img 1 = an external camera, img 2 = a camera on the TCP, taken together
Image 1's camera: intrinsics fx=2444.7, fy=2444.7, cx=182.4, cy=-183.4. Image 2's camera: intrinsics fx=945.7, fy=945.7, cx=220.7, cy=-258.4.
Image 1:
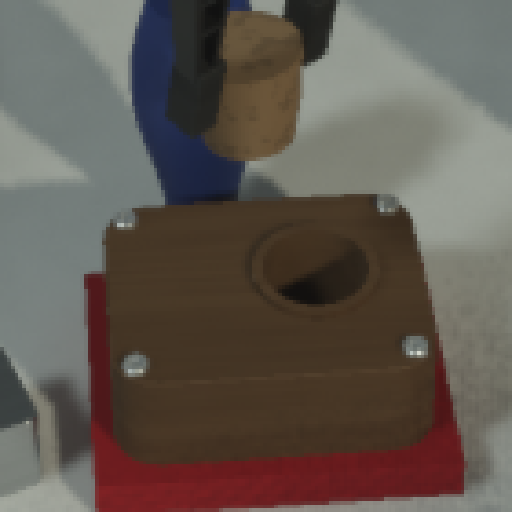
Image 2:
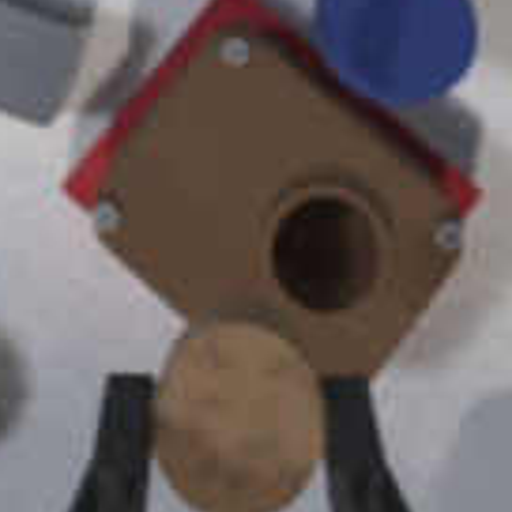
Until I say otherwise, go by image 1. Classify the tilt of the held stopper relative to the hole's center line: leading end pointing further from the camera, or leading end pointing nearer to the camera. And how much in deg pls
Nearer, 2 degrees

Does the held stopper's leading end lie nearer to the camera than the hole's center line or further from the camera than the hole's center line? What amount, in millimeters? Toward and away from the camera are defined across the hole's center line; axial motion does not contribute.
Nearer, 13.7 mm

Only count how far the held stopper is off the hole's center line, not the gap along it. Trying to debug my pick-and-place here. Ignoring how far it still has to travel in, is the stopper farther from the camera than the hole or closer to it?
Closer

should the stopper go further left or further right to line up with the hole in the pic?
further right

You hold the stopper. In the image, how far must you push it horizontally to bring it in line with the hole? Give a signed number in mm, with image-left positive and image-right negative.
-14.5 mm
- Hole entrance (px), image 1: [315, 266]
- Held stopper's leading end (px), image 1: [249, 130]
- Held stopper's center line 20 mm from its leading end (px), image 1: [242, 54]
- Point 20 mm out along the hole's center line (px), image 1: [316, 200]
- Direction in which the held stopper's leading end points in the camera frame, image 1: [0.08, 0.85, 0.52]
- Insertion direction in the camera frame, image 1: [0.02, 0.83, 0.55]
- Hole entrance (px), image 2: [325, 254]
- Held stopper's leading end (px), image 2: [238, 360]
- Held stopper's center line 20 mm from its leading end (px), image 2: [237, 415]
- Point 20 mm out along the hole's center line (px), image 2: [336, 290]
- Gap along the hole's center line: 51.8 mm
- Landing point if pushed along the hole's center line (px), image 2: [234, 250]
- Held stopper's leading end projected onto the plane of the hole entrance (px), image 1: [250, 309]
